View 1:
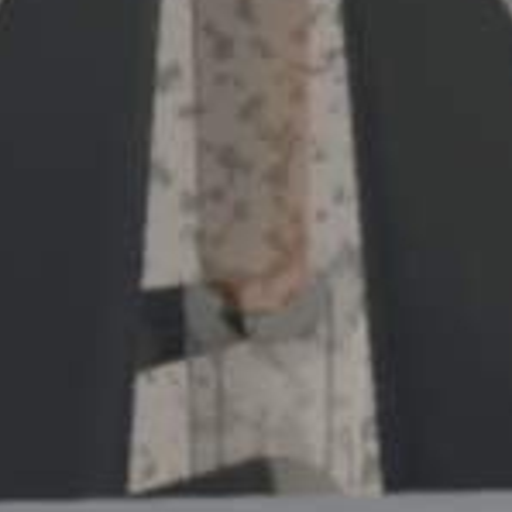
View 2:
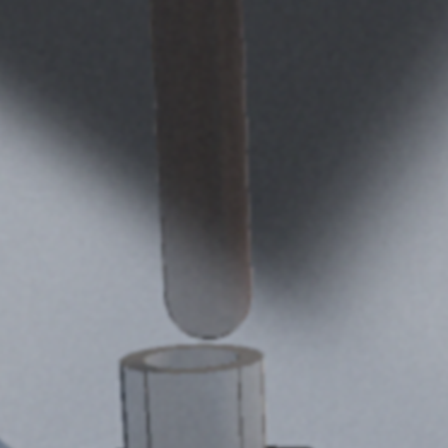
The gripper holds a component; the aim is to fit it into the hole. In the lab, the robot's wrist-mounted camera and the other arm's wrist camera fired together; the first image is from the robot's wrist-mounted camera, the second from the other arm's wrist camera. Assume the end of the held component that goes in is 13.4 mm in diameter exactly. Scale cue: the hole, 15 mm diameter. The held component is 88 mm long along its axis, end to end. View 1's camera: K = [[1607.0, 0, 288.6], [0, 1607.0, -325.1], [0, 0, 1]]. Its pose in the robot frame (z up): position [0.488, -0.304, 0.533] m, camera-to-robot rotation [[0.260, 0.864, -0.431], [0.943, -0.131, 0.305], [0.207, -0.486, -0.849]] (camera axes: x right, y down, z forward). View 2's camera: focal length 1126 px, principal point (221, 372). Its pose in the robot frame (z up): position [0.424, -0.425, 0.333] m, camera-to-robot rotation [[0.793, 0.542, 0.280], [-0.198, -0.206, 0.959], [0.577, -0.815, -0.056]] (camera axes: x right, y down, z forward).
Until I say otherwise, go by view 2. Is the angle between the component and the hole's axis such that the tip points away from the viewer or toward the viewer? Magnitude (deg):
0°
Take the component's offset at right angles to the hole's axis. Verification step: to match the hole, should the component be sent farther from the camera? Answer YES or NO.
YES
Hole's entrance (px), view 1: (274, 297)
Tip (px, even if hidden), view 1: (253, 296)
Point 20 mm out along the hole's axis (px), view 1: (274, 172)
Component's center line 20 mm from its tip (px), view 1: (252, 167)
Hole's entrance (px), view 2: (191, 357)
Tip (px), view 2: (209, 338)
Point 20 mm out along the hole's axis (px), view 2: (185, 229)
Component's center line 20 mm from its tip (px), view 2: (204, 206)
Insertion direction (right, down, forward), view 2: [0.04, 0.98, 0.22]
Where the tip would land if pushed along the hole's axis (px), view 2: (210, 361)
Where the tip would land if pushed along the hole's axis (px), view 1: (253, 318)
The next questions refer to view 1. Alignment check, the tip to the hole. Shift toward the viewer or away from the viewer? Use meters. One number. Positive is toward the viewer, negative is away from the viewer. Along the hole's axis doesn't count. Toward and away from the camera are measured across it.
-0.0034
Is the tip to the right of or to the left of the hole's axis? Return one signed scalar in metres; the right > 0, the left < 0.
-0.0026
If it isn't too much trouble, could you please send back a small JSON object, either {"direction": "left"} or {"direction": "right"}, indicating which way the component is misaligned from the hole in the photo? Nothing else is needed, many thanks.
{"direction": "left"}
